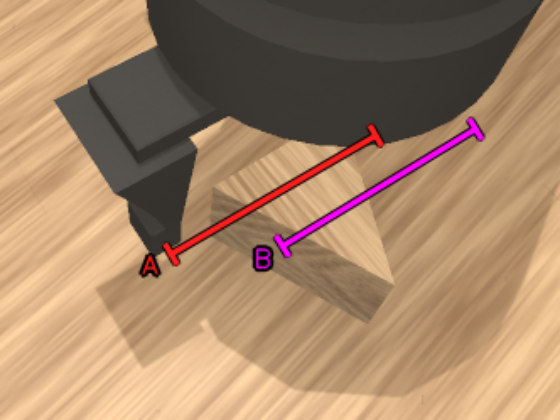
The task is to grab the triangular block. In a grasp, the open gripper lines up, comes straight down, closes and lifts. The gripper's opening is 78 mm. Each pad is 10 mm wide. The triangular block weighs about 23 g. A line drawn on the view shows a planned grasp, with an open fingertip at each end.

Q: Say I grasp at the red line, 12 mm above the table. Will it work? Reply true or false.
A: true
